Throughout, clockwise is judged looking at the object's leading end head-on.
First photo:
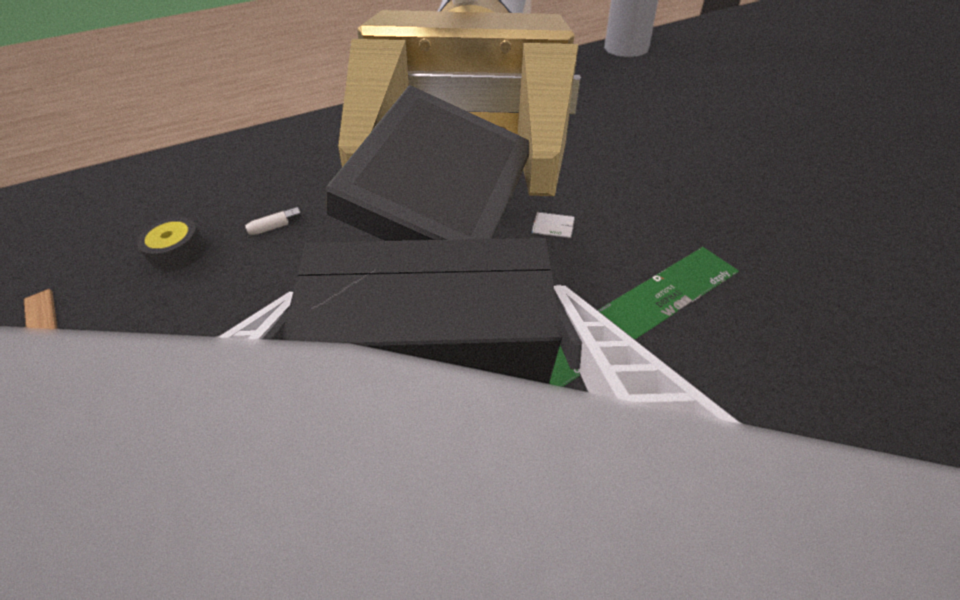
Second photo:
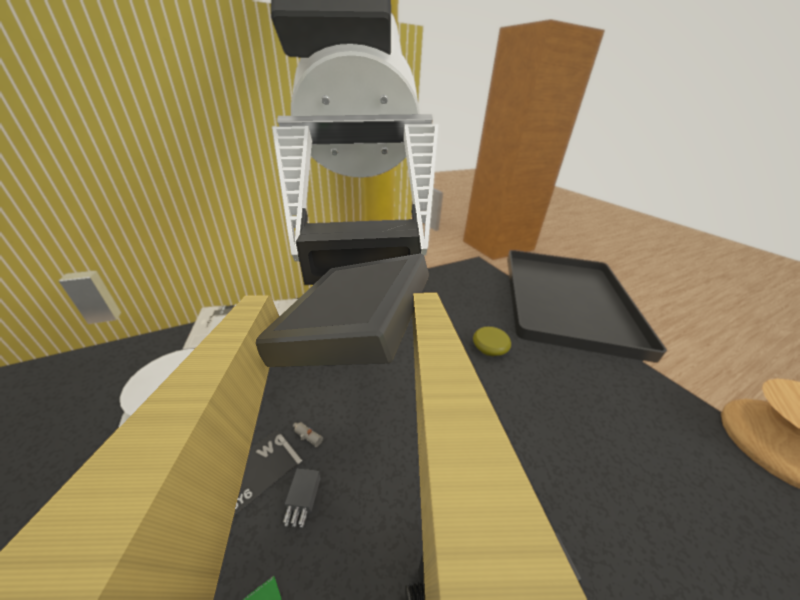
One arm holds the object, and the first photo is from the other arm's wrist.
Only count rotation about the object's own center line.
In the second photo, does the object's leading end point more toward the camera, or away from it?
away

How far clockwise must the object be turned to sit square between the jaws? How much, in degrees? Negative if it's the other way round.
-15.7
